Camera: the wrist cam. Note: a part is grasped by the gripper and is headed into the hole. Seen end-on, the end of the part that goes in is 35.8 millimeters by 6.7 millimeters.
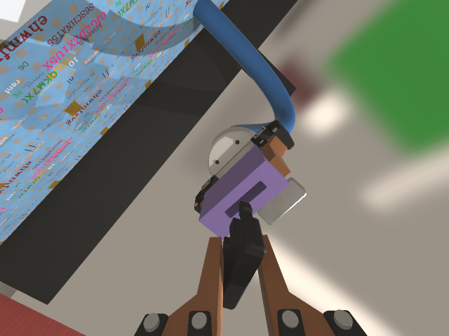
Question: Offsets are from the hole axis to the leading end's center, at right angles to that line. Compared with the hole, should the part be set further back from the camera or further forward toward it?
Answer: Further forward

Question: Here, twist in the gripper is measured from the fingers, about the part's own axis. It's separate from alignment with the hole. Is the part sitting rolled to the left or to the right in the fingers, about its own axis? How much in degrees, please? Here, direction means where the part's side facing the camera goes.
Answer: 24° right

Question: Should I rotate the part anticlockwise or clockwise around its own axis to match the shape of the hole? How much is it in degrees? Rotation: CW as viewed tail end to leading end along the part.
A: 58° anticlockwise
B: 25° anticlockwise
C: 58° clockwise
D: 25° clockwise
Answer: D

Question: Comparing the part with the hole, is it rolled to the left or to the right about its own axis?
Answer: Left

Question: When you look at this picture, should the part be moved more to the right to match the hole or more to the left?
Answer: right
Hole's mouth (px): [244, 200]
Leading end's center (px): [236, 222]
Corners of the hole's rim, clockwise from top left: [223, 212], [260, 180], [267, 187], [230, 218]
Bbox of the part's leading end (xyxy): [223, 200, 250, 242]
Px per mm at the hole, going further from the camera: 1.2
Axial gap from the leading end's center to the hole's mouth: 17 mm
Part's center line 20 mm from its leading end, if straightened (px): [237, 244]
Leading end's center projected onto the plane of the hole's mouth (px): [235, 208]
